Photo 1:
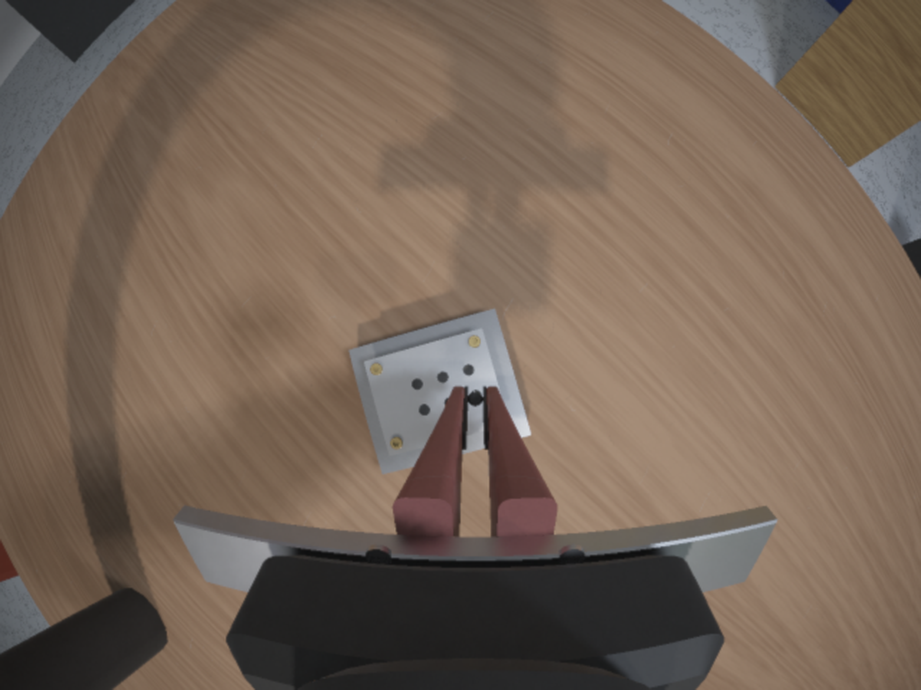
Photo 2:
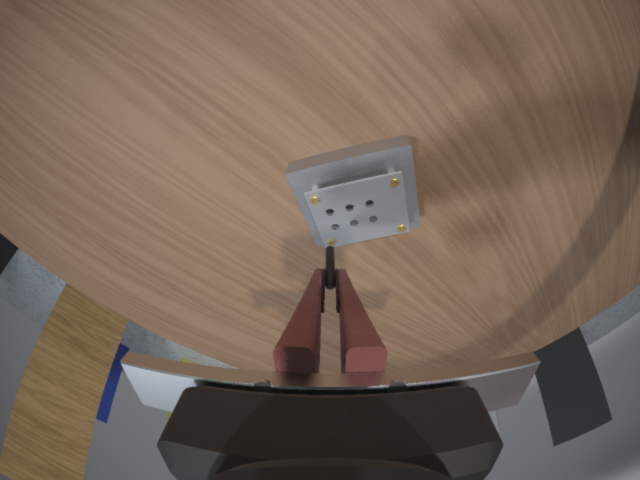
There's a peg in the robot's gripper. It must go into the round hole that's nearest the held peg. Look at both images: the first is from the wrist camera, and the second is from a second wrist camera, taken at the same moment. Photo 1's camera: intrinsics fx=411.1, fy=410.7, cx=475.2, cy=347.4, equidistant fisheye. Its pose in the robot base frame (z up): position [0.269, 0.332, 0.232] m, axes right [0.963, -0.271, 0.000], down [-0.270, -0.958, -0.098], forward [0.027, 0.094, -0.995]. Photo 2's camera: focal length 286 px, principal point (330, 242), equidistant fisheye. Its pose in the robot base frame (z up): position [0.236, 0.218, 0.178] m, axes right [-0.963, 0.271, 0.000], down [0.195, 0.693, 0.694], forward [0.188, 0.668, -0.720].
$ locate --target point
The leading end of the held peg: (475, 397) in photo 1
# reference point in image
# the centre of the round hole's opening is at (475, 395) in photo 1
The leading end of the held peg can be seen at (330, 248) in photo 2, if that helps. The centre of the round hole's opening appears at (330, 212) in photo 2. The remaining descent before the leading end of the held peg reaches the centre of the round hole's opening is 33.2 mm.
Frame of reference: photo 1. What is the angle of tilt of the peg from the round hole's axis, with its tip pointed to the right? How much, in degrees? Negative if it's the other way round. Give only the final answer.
0

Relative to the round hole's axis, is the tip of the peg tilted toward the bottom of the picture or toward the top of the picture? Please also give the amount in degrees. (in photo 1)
0°
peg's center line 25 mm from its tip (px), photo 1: (475, 398)
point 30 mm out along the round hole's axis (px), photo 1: (475, 397)
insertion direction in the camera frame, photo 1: [0.00, 0.10, 1.00]
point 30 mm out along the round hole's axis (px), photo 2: (330, 244)
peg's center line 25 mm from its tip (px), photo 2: (330, 283)
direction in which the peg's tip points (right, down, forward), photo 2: [-0.01, -0.69, 0.72]
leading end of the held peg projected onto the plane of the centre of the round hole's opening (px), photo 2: (330, 212)
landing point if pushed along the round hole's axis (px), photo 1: (475, 395)
